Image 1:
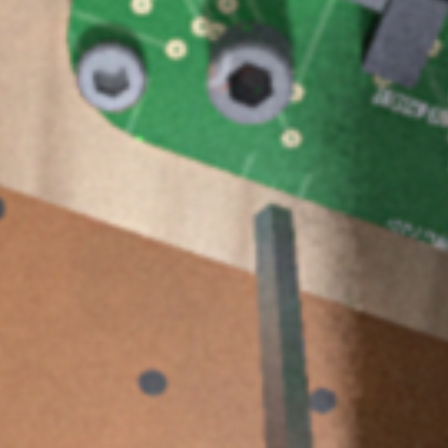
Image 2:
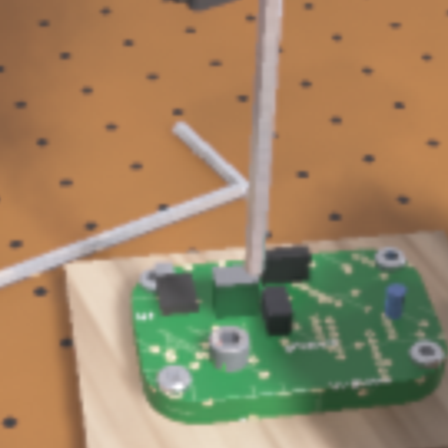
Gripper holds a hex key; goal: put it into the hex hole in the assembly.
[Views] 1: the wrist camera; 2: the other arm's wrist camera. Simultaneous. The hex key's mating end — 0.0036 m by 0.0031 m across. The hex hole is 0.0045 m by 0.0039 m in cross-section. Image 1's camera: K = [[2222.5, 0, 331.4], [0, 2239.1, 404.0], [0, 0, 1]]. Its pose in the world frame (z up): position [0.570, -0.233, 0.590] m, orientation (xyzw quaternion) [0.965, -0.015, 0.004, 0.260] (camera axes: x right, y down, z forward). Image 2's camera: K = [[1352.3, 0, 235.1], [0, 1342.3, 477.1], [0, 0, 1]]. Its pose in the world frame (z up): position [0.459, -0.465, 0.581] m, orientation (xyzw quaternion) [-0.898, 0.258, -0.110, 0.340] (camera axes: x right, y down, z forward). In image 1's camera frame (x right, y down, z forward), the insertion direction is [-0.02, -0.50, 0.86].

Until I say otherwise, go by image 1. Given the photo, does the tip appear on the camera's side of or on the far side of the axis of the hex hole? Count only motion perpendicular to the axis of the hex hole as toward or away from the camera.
far side

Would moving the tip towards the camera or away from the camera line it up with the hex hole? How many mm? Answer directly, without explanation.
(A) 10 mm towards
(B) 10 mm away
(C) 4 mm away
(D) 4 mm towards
D

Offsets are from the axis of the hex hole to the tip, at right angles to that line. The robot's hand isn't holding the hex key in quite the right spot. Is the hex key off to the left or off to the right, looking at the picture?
It's off to the right.

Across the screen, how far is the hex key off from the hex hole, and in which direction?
2 mm to the right

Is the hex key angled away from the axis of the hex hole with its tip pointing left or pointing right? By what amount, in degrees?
2.0° left

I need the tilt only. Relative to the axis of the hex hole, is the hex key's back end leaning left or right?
right

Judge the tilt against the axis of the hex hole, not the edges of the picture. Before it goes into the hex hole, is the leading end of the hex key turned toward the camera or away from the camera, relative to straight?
away

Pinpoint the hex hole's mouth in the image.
(250,85)

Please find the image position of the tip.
(274,221)

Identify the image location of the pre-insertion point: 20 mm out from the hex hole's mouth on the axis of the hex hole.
(246,181)

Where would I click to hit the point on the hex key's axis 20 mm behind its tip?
(281,333)

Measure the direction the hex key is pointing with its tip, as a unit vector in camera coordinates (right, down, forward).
[-0.05, -0.48, 0.88]

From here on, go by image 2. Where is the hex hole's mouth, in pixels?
(229,337)

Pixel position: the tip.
(253,270)

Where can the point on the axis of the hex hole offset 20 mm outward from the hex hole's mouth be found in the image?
(231,254)

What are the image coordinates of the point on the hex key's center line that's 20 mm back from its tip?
(259,174)

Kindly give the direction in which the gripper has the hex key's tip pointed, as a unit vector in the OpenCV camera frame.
[-0.04, 0.70, 0.72]

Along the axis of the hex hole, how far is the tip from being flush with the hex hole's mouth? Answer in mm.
19 mm

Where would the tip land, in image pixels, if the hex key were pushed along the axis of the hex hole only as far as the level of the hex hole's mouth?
(250,347)

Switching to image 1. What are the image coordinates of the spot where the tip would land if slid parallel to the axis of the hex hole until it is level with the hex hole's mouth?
(275,130)

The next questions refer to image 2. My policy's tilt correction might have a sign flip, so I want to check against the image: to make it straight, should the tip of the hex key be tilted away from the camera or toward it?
The tip should be tilted away from the camera.

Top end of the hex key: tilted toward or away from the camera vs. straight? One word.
away
